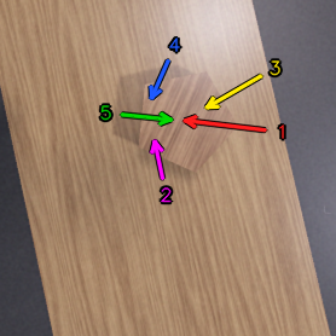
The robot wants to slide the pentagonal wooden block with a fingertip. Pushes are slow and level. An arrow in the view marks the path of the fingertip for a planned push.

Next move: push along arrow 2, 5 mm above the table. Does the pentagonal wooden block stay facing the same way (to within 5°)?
No.
